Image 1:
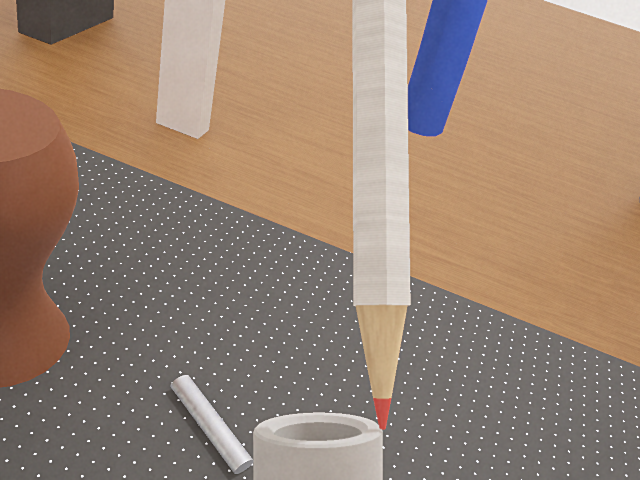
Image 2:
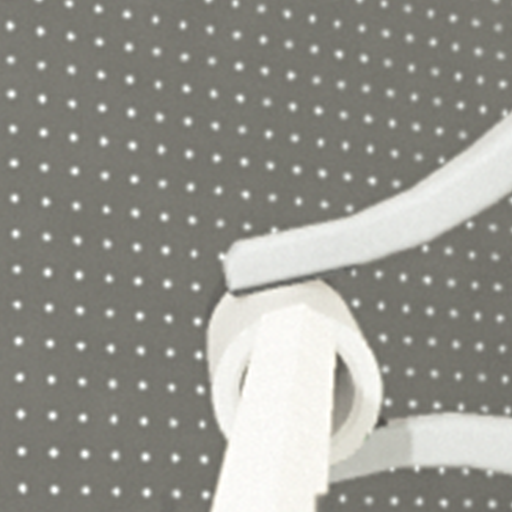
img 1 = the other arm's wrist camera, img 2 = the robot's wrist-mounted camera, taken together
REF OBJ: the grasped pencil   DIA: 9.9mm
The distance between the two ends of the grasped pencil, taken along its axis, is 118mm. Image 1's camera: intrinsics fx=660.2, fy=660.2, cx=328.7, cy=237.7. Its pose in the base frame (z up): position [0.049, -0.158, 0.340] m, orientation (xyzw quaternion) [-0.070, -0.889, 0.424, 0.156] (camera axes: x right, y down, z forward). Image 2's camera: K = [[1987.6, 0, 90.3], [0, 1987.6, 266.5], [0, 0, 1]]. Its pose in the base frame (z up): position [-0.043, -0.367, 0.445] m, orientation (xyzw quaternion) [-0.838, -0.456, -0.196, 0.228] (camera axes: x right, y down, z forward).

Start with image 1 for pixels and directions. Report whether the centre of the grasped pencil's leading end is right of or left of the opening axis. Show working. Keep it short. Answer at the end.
Leading end at (382, 428), opening at (318, 427)
Gap along the axis ≈ 0.2 mm
Pushed straight in, it lands at (382, 430)
Its miss has a component of 64.3 px right
Scale that way ≈ 6.17 px/mm
Offset = 64.3 / 6.17 = 10.4 mm
Final answer: Right
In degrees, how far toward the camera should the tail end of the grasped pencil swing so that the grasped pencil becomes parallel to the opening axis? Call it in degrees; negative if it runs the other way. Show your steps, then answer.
Leading end at (382, 428)
50 mm back along its center line: (379, 127)
If it were straight, that would be at (381, 119)
The difference has a component of 6.3 px away from the camera
At about 1.24 px/mm, that's 6.3 / 1.24 = 5.1 mm
Its tail end leans asin(5.1 / 50) = 6° that way, so its leading end points toward the camera
Final answer: 6
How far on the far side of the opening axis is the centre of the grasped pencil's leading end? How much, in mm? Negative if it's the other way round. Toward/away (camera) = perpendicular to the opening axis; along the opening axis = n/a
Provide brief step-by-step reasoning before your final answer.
Image 1: leading end at (382, 428), opening at (318, 427)
Image 2: leading end at (298, 311), opening at (297, 394)
Let g be the gap along the axis, d the offset away from image 1's camera, and s the offset to the right in image 1
s ≈ 10.4 mm
In image 1 it looks -0.3 mm out along the axis: 0.97 g + 0.25 d - 0.01 s = -0.3
In image 2 it looks 3.2 mm across the axis (right is positive): -0.99 d + 0.15 s = 3.2
Solving: g = 0.2 mm, d = -1.7 mm
Final answer: -1.7
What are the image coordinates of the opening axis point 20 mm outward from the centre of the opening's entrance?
(317, 304)
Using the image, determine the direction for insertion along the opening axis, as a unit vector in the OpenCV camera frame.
[0.00, 1.00, -0.03]
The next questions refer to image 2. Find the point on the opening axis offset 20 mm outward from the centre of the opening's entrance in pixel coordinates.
(309, 433)
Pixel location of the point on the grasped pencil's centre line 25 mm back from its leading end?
(292, 354)
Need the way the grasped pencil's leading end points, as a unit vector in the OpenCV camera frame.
[0.13, -0.17, 0.98]
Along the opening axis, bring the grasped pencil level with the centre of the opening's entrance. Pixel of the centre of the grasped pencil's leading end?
(298, 311)
